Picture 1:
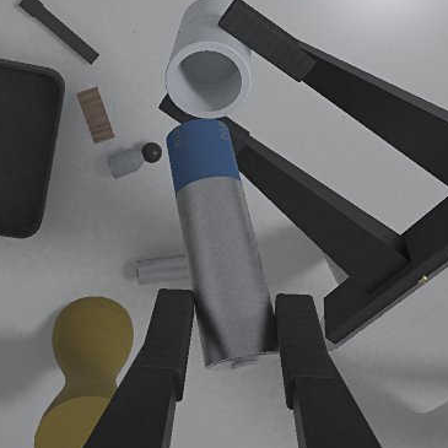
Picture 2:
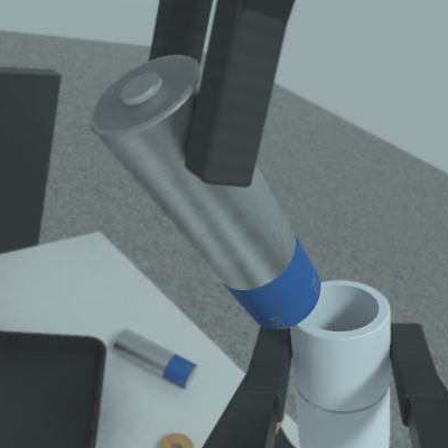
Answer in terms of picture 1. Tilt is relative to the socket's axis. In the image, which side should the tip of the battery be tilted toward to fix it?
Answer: Right

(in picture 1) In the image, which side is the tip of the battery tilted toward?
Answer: Left

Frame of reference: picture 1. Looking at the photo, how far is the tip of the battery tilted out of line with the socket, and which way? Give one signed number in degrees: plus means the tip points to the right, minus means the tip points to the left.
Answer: -18°

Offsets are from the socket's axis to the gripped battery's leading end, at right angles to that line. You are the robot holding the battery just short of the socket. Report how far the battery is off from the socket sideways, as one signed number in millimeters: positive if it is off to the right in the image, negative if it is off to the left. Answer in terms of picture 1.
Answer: -0.9 mm

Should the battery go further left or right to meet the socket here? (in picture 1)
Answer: right

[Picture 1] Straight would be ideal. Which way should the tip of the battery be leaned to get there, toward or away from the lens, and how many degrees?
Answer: Away from the lens, 26°

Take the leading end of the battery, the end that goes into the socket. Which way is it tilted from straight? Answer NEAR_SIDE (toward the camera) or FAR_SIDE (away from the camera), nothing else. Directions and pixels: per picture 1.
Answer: NEAR_SIDE

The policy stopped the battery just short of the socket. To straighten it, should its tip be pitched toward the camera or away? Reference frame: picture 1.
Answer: Its tip should be pitched away from the camera.

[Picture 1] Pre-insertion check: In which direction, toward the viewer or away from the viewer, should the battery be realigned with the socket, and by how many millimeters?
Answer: Toward the viewer, 15.8 mm

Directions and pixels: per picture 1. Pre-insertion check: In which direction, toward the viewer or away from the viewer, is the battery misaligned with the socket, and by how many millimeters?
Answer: Away from the viewer, 15.8 mm

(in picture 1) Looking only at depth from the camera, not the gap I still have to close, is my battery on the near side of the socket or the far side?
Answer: It's on the far side.
